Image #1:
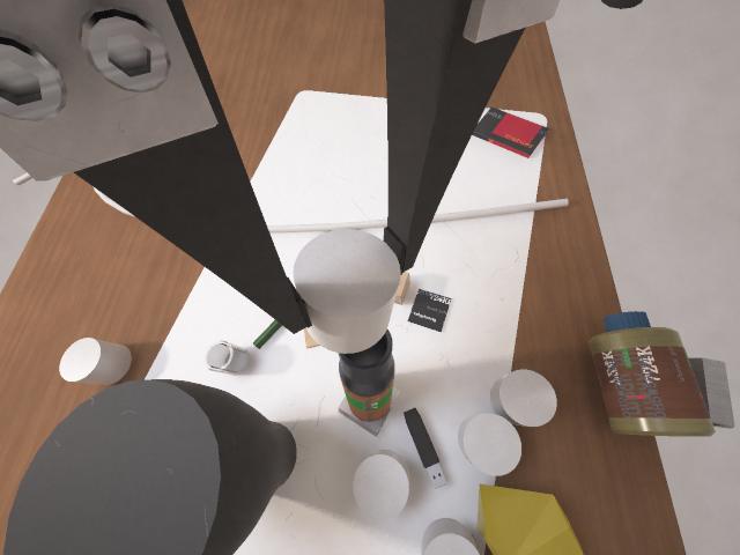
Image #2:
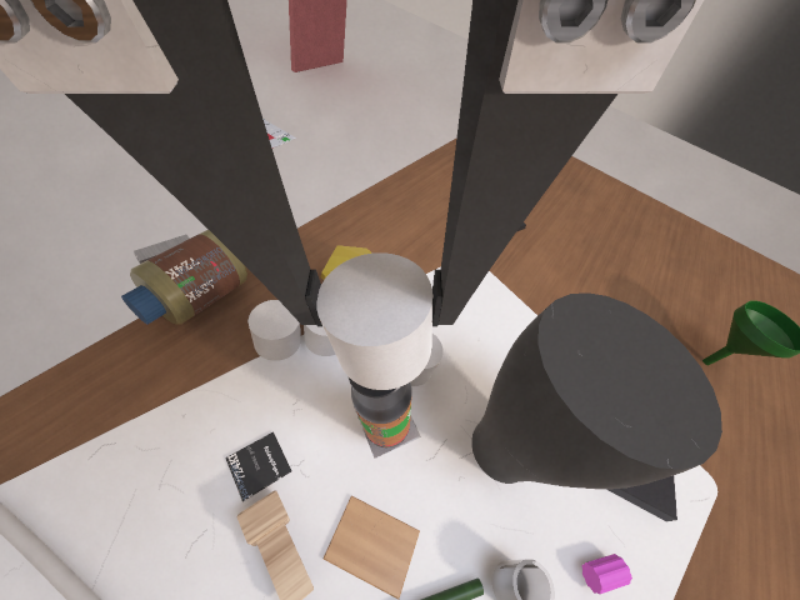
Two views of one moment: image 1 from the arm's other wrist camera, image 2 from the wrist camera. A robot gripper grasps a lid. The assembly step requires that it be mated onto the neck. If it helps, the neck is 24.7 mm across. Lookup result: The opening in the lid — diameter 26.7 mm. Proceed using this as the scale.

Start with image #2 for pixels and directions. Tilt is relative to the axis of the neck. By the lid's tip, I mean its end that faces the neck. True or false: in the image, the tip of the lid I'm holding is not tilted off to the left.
True
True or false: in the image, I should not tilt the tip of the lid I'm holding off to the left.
False
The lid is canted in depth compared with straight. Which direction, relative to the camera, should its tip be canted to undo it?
Away from the camera
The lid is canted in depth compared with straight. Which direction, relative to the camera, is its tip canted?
Toward the camera
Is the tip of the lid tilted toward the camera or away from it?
toward
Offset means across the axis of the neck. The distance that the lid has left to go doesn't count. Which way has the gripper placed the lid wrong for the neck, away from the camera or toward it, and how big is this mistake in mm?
Toward the camera, 3.8 mm.
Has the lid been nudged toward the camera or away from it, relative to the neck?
Toward it
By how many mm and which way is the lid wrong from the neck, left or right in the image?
3.8 mm right
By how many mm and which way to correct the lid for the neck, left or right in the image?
3.8 mm left
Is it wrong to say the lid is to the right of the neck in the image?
No
